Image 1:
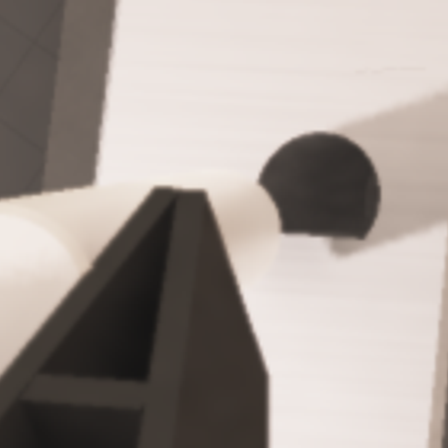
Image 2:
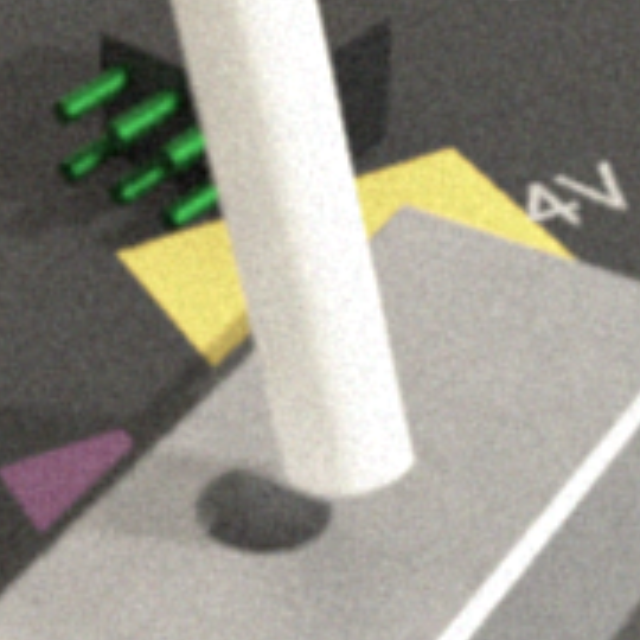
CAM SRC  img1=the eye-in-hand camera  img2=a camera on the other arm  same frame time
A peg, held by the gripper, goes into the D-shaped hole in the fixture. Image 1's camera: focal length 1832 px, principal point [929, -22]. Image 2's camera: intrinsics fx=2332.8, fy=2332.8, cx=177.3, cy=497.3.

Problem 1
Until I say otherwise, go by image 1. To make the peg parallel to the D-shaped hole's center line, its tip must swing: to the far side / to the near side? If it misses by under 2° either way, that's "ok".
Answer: near side
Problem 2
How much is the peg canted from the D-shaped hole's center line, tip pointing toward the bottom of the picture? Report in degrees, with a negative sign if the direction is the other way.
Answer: -3
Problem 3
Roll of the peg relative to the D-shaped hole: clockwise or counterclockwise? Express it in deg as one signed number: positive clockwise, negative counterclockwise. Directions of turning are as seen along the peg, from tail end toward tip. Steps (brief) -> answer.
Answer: Across its tip, its midline runs from [165, 200] to [263, 266]
Matched to the D-shaped hole, that would run from [153, 230] to [274, 236]
So it's rolled about 31° clockwise
=> 31
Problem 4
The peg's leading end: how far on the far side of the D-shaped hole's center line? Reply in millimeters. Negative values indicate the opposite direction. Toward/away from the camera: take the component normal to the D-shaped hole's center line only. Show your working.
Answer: Image 1: tip at [214, 233], D-shaped hole at [317, 197]
Image 2: tip at [353, 462], D-shaped hole at [264, 508]
Let g be the gap along the axis, d the offset away from image 1's camera, and s the offset downward in image 1
s ≈ 3.1 mm
In image 1 it looks 7.8 mm out along the axis: 0.4 g + 0.91 d - 0.02 s = 7.8
In image 2 it looks 3.5 mm out along the axis: 0.75 g - 0.33 d + 0.57 s = 3.5
Solving: g = 5.1 mm, d = 6.4 mm
=> 6.4
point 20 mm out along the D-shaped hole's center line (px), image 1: [202, 193]
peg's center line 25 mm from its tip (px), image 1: [137, 257]
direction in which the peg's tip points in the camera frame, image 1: [-0.17, 0.07, 0.98]
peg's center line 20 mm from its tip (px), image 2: [301, 233]
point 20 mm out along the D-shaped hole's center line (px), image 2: [262, 307]
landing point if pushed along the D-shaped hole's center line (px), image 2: [352, 510]
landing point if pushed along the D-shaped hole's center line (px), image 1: [243, 233]
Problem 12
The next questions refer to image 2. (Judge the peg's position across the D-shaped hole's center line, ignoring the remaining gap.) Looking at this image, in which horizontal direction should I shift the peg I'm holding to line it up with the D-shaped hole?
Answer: To the left.
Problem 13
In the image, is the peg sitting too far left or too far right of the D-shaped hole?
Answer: Right
